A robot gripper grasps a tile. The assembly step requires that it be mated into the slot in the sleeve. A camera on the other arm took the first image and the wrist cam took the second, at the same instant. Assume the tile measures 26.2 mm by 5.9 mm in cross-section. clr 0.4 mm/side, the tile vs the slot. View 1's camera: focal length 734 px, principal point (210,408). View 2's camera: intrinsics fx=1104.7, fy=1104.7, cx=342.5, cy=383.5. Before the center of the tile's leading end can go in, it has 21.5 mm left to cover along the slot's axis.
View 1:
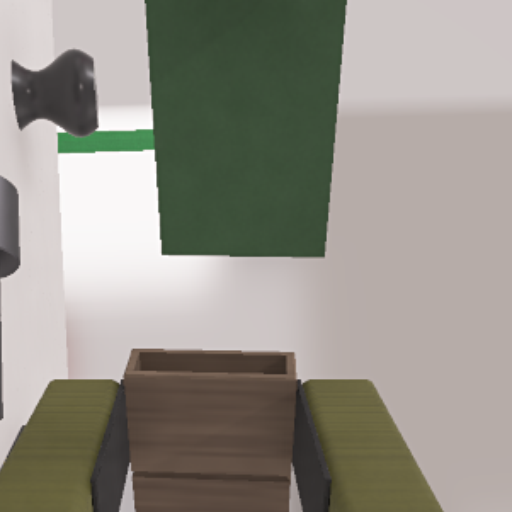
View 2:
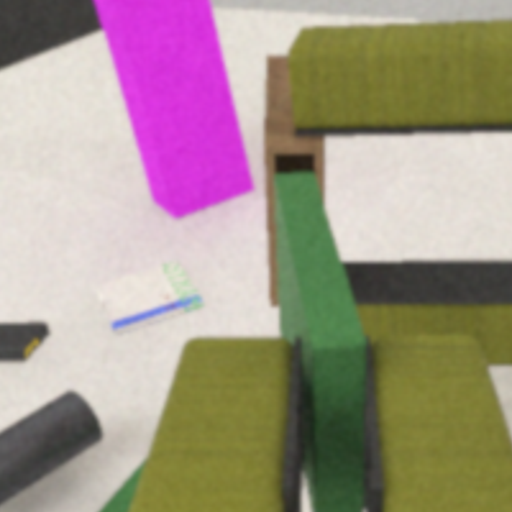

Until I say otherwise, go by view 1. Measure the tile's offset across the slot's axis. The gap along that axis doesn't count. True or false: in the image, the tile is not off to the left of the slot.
True
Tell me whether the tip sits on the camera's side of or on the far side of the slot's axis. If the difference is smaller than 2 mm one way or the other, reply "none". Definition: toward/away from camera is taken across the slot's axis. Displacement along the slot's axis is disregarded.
none
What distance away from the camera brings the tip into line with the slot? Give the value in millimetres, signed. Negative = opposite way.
0.1
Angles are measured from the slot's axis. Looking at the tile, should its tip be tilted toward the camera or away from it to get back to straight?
toward
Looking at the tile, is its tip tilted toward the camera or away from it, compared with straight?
away
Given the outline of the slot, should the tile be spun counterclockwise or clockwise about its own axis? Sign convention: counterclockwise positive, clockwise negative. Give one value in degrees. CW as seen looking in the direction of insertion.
0.0
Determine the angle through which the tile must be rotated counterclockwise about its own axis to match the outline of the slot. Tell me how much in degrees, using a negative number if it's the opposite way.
0.0
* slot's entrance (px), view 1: (211,362)
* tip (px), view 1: (243,248)
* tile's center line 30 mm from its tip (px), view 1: (245,49)
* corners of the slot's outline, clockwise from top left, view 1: (139,351), (286,355), (287,374), (133,370)
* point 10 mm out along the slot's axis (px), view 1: (210,312)
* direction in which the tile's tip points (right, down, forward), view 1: [0.02, 0.79, 0.62]
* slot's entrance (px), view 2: (296,228)
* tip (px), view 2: (296,254)
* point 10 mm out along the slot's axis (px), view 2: (297,254)
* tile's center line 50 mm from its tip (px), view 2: (338,441)
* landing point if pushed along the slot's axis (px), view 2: (294,199)
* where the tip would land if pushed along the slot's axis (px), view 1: (241,362)
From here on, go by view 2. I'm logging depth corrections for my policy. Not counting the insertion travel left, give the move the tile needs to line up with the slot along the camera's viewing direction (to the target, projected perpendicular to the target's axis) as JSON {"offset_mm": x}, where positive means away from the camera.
{"offset_mm": 5.5}
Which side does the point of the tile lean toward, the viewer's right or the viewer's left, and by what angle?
The viewer's left, 4.8°
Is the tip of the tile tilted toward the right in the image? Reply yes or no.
no
